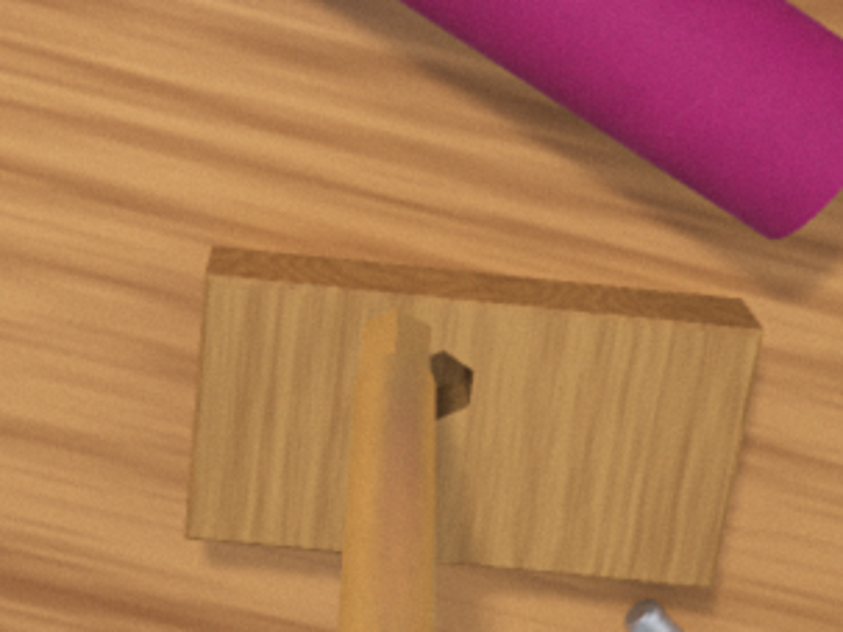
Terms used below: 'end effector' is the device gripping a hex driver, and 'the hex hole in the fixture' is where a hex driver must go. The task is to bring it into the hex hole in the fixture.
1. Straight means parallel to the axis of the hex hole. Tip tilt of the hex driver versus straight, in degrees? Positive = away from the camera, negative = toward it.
-12.8°

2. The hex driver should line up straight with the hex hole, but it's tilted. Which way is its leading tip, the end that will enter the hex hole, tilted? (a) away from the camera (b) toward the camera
b

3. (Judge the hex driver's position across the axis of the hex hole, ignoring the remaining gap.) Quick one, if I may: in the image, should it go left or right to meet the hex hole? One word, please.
right

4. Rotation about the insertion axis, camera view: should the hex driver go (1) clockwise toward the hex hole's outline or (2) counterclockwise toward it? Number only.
1

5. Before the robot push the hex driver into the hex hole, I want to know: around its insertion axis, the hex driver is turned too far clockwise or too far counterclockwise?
Too far counterclockwise

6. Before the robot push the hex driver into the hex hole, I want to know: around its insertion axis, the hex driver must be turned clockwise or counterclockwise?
Clockwise

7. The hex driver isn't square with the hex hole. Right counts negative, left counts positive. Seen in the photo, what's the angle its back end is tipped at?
4.1°

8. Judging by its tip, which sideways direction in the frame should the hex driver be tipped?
Left

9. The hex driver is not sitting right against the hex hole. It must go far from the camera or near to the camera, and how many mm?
Far from the camera, by 9.4 mm.
